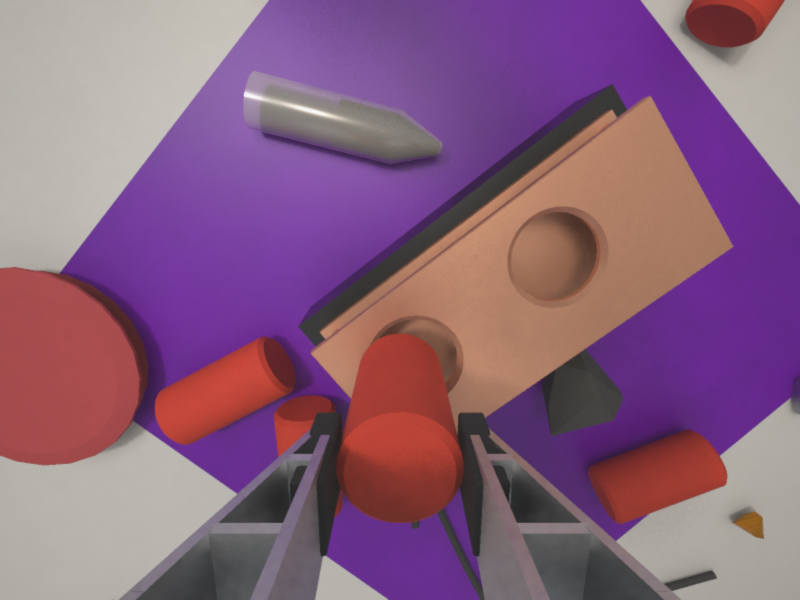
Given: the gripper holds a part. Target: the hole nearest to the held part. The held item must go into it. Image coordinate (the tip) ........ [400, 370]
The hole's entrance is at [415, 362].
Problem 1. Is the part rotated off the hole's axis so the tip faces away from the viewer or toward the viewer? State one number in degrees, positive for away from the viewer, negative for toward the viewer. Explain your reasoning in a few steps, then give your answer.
If it were straight, the part would be seen about 24° from end-on
It's seen about 24° from end-on
Its back end leans 24 - 24 = 0°
=> 0
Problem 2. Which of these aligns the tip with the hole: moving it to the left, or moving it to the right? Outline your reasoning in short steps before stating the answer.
Tip at [400, 370], hole at [415, 362]
Gap along the axis ≈ 0.7 mm
Pushed straight in, it lands at [399, 370]
Its miss has a component of 16.4 px to the left
Scale that way ≈ 2.65 px/mm
Offset = 16.4 / 2.65 = 6.2 mm
=> Right
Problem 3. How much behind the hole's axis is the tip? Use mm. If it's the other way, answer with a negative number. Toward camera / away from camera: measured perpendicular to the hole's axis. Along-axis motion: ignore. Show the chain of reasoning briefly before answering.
Tip at [400, 370], hole at [415, 362]
Gap along the axis ≈ 0.7 mm
Pushed straight in, it lands at [399, 370]
Its miss has a component of 5.6 px away from the viewer
Scale that way ≈ 2.46 px/mm
Offset = 5.6 / 2.46 = 2.3 mm
=> 2.3
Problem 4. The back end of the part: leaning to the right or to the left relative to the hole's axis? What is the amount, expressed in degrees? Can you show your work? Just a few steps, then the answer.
Tip at [400, 370]
50 mm back along its center line: [400, 448]
If it were straight, that would be at [407, 449]
The difference has a component of 7.2 px to the left
At about 3.82 px/mm, that's 7.2 / 3.82 = 1.9 mm
Its back end leans asin(1.9 / 50) = 2° that way, so its tip points to the right
=> 2 degrees left
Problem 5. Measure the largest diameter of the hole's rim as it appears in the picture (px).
87
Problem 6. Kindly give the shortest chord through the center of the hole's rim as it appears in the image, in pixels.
80
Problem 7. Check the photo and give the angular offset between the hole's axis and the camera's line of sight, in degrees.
23
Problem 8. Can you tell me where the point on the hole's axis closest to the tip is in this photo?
[415, 362]
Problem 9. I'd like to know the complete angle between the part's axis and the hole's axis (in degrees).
2
